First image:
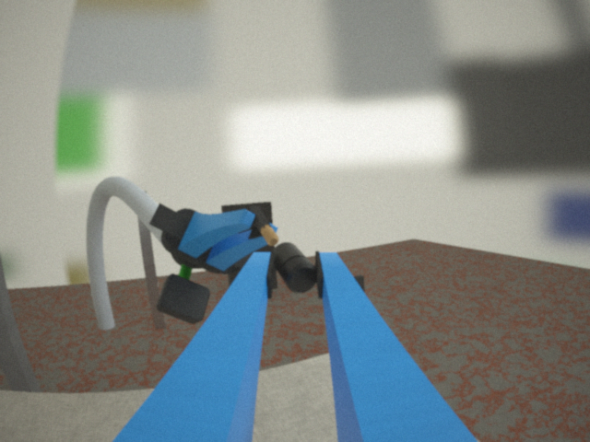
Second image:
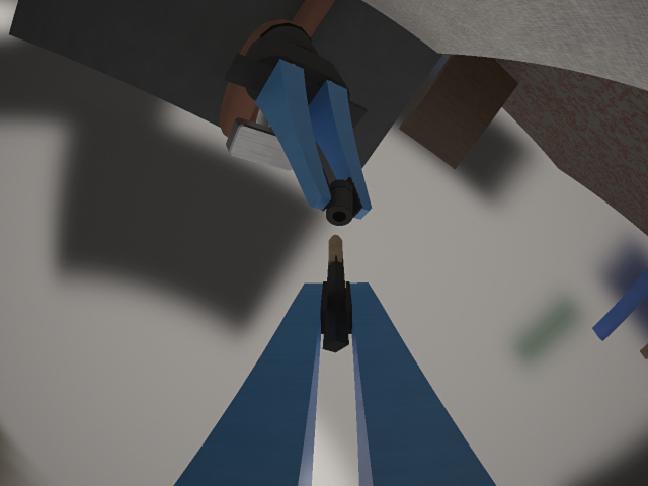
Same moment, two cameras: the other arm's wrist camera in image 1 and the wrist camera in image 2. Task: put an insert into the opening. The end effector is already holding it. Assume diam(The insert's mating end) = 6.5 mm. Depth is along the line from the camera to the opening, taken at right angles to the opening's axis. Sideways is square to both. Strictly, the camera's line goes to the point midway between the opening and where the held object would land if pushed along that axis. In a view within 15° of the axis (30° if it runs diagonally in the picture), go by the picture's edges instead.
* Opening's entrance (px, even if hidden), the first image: (284, 255)
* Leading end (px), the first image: (274, 241)
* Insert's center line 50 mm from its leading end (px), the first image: (256, 214)
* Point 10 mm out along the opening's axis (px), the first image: (278, 247)
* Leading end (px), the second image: (335, 237)
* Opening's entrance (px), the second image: (339, 216)
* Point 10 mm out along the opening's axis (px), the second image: (338, 230)
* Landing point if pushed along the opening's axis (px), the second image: (336, 217)
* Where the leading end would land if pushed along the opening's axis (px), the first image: (283, 253)

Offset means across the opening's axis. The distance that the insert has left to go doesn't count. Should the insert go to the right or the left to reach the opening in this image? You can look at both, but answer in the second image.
The right

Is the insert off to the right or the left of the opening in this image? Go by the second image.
The left

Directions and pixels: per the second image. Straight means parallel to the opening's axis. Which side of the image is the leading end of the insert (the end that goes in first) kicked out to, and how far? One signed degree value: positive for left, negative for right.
3°

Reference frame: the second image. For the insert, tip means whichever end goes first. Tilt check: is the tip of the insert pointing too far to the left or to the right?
left

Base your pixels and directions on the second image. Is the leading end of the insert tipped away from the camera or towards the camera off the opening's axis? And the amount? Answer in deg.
Towards, 1°

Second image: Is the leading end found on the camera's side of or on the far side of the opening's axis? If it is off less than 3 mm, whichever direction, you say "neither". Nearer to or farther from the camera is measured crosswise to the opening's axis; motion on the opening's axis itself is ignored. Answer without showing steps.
neither
